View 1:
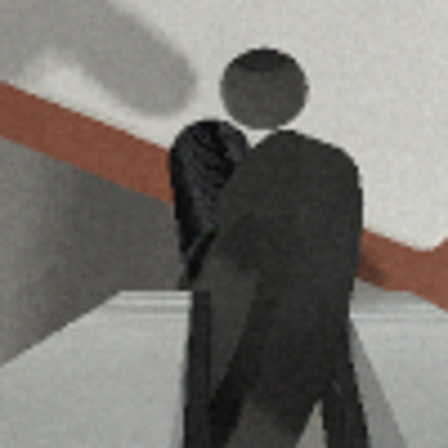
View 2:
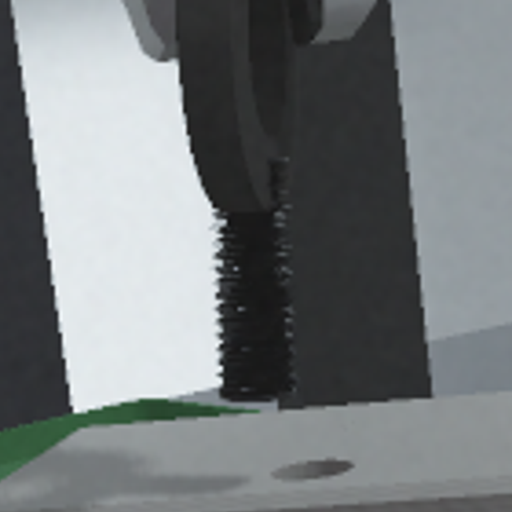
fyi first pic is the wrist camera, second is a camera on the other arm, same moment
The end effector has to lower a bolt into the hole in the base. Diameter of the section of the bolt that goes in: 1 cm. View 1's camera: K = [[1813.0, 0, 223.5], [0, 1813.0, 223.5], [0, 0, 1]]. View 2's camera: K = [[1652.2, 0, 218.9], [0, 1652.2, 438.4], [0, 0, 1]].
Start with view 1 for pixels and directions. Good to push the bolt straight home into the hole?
No. Swing the bolt's rear end 5 degrees to the left, pivoting on its leading end. Move the bolt 0.0065 m to the right and 0.0038 m nearer to the camera. Then slide it straight in.
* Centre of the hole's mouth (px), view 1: (263,89)
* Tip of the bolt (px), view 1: (209,156)
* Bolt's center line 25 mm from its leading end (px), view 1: (228,252)
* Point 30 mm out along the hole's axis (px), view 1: (269,193)
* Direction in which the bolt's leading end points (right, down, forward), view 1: [-0.09, -0.43, 0.90]
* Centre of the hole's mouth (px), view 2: (312,469)
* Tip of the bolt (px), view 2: (257,396)
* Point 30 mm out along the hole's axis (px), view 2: (283,232)
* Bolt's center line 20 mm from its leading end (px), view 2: (250,231)
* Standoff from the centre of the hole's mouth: 0.0110 m
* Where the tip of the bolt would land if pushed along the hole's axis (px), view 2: (269,484)
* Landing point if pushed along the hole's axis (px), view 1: (210,120)
